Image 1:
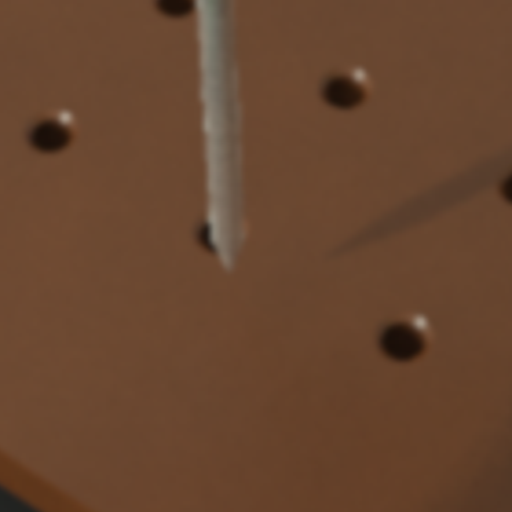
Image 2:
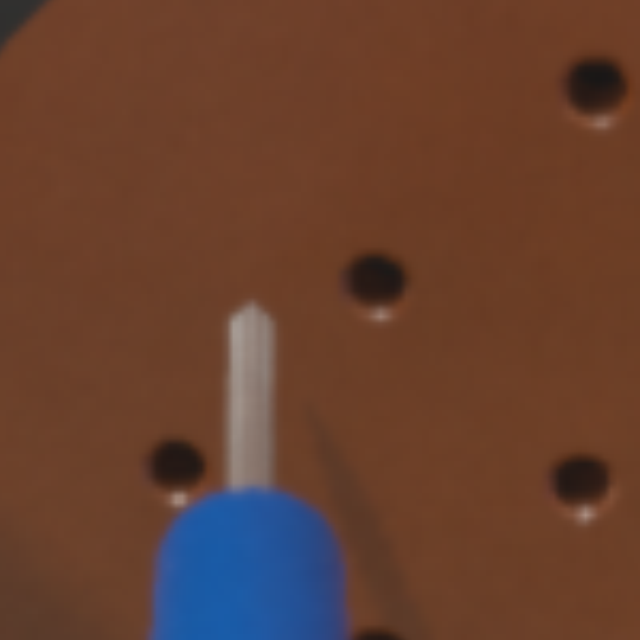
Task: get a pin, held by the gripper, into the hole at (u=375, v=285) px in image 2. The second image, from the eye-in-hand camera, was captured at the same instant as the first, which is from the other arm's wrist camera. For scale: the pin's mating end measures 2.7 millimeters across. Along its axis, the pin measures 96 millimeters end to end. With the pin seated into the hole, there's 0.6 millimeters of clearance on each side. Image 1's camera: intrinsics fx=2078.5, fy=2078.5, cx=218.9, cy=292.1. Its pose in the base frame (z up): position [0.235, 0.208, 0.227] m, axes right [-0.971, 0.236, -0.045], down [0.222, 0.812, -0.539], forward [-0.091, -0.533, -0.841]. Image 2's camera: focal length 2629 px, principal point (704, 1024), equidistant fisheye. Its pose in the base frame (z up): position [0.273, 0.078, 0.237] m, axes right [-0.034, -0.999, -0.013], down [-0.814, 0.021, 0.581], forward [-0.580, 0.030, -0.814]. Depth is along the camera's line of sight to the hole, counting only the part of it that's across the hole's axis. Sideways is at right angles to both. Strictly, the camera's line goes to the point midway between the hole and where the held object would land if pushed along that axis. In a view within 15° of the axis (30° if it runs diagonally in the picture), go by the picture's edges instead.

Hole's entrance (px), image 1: (220, 230)
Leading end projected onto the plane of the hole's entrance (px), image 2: (264, 281)
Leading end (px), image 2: (252, 305)
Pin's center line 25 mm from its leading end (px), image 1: (218, 50)
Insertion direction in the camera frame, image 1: [0.04, 0.54, 0.84]
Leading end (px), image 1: (229, 270)
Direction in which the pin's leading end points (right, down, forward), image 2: [-0.15, -0.61, 0.78]
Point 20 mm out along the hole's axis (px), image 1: (209, 93)
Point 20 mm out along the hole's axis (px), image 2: (333, 398)
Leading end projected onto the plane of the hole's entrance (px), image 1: (232, 299)
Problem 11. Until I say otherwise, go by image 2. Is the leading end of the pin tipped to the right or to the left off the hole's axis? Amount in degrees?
Left, 9.2°
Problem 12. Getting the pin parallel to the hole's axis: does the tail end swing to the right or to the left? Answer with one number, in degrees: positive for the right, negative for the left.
-9.2
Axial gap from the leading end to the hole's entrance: 4.7 mm
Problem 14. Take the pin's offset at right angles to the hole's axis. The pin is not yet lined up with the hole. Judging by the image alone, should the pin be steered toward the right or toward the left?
Toward the right
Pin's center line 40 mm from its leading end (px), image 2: (250, 594)
